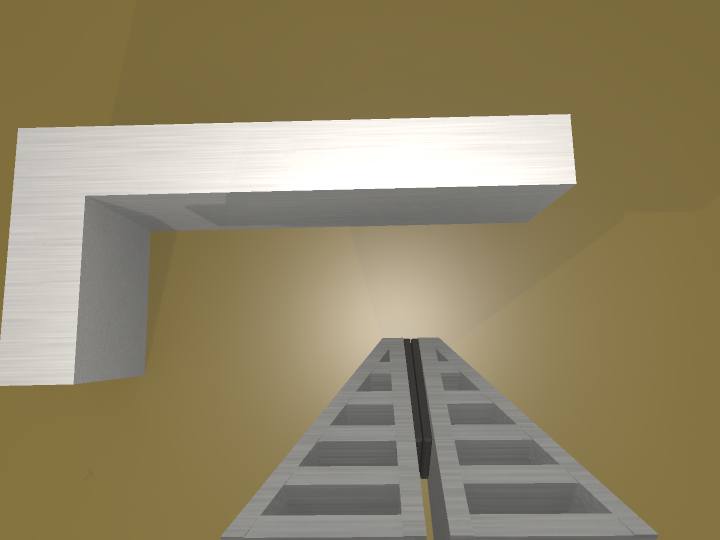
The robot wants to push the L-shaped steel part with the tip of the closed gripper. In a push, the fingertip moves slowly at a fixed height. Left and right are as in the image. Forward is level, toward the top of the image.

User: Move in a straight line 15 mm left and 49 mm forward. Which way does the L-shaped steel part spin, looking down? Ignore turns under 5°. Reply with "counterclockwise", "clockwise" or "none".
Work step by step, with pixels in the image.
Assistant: The push goes from [409, 357] to [346, 153].
In the image, it goes mostly up.
The center of mass is at [250, 208]. Projected to the push's height, it's at [258, 218].
The push's line passes right of the center of mass.
Pushing up, right of the center of mass, turns it counterclockwise.
Answer: counterclockwise

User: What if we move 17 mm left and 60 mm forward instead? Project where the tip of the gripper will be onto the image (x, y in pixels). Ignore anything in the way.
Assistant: [336, 108]
